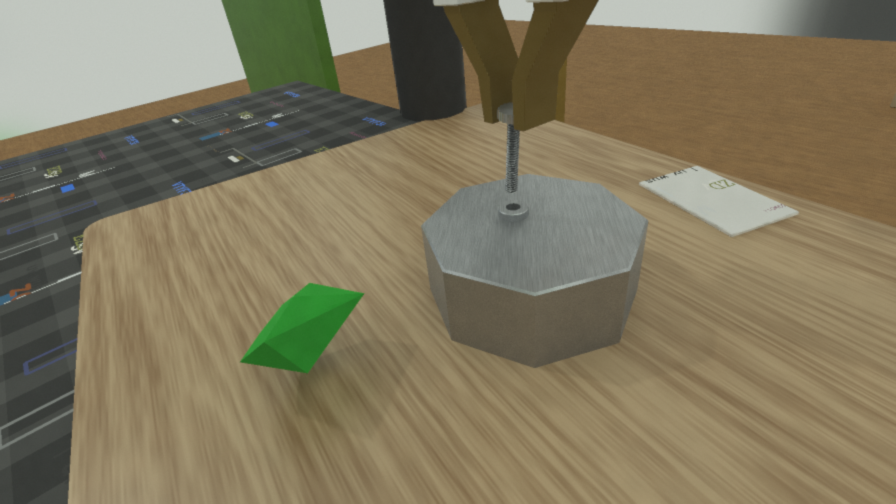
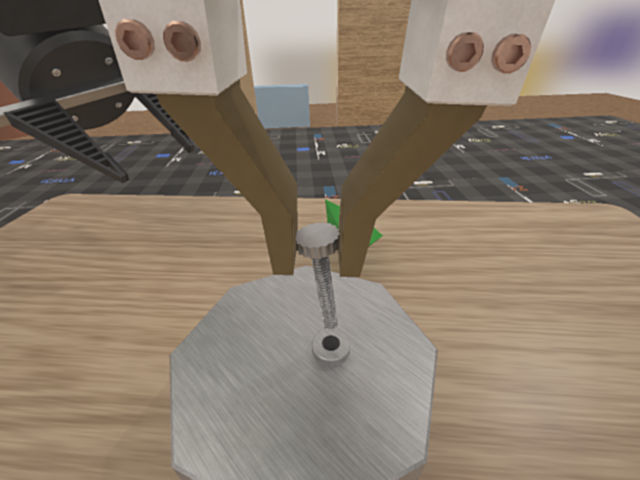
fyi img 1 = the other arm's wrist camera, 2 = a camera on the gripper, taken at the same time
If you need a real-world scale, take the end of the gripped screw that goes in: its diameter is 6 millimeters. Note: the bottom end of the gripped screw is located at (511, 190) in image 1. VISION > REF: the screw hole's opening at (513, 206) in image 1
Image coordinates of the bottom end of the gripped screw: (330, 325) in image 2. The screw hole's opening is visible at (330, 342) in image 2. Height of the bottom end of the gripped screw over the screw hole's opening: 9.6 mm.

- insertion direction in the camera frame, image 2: [0.02, 0.82, 0.58]
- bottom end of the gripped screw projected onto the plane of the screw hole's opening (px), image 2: (330, 340)
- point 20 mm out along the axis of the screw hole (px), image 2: (330, 309)
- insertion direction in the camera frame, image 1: [0.10, 0.83, 0.55]
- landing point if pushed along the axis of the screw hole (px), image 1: (511, 207)

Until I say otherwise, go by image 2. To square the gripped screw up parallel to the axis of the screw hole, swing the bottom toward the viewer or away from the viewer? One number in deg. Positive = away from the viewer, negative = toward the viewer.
1

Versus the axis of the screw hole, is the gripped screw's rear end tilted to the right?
no
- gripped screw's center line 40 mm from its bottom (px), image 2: (317, 240)
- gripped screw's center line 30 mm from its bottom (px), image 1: (513, 134)

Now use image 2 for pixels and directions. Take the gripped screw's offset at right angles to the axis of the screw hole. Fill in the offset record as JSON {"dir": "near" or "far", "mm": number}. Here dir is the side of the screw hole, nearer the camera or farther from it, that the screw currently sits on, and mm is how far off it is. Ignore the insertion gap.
{"dir": "far", "mm": 1}
